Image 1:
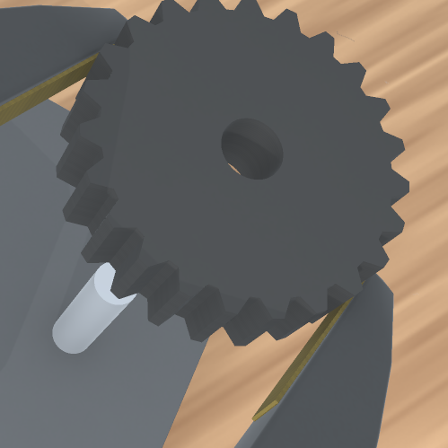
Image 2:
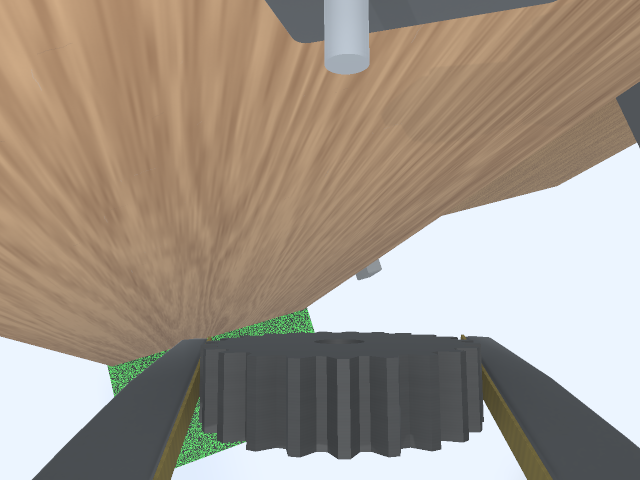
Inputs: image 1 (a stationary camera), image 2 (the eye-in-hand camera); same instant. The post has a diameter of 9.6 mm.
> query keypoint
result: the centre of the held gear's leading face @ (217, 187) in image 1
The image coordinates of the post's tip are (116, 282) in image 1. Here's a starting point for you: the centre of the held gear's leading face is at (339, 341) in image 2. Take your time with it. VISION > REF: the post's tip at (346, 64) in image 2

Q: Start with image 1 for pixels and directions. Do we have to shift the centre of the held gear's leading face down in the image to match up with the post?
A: no

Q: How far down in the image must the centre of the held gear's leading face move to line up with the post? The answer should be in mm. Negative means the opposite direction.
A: -5.0
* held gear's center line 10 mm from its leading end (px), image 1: (242, 159)
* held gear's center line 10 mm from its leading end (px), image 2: (339, 394)
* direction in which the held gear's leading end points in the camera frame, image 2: [-0.01, -0.99, 0.11]
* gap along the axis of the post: 58.1 mm
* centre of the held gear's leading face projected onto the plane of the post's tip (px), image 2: (336, 54)
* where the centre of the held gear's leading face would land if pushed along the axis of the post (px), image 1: (111, 305)
